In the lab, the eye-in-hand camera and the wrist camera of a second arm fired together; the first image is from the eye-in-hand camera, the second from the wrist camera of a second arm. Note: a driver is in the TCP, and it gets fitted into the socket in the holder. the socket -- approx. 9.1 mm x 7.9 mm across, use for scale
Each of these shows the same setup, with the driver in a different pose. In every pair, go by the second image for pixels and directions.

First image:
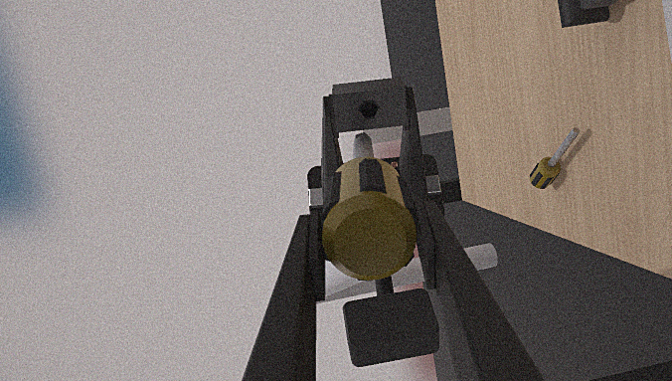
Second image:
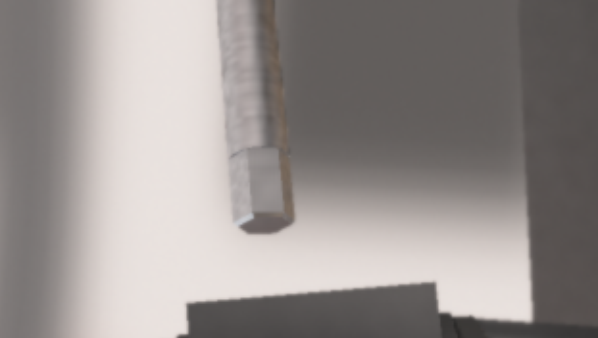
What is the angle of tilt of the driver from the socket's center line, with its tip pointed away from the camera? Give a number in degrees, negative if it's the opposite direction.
-10

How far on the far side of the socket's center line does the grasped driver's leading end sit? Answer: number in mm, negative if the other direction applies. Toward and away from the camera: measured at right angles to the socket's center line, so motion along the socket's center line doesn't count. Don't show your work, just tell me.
-11.1

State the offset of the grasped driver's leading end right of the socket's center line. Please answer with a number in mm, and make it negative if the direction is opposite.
-5.1

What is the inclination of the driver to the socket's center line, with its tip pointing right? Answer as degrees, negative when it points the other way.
1

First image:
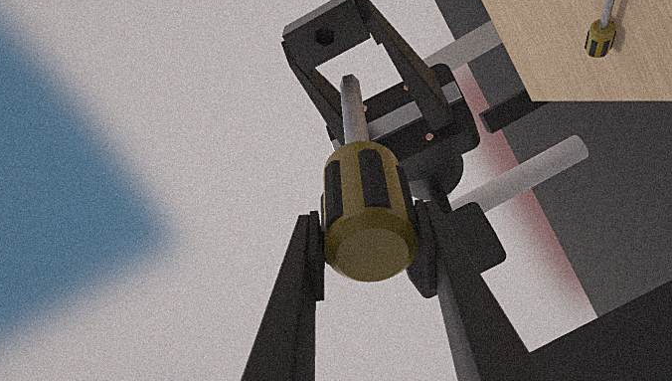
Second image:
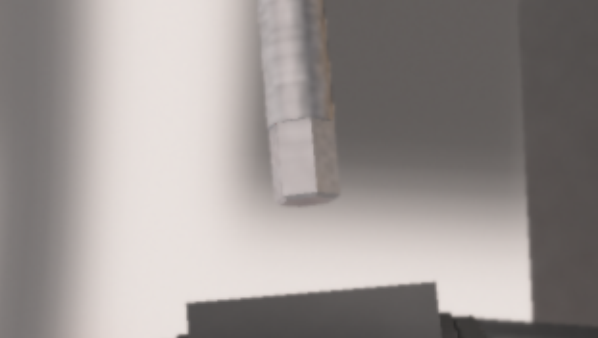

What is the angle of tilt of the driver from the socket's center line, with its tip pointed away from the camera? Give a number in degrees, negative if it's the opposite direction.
2

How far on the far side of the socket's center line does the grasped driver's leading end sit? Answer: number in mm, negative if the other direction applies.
-19.9

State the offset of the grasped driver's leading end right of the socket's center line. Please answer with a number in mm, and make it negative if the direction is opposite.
1.3

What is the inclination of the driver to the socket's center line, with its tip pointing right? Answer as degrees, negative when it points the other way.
0

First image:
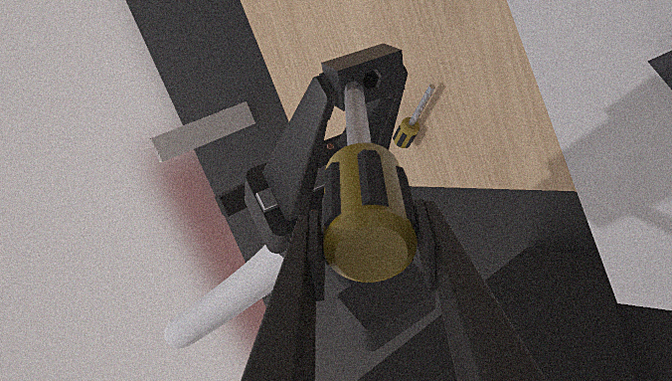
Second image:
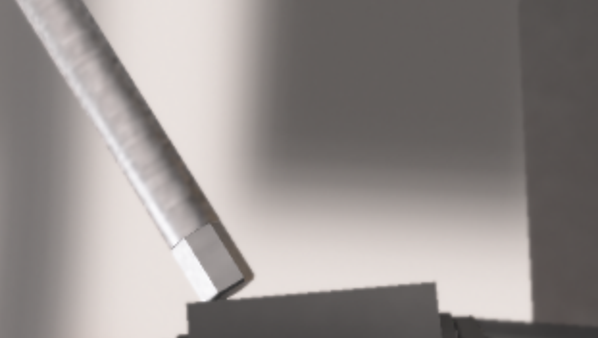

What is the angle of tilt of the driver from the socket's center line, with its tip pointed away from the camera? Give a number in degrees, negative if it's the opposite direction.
-1

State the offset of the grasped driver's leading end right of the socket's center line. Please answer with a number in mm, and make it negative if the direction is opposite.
-11.0

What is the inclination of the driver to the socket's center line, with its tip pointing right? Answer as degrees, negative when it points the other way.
27
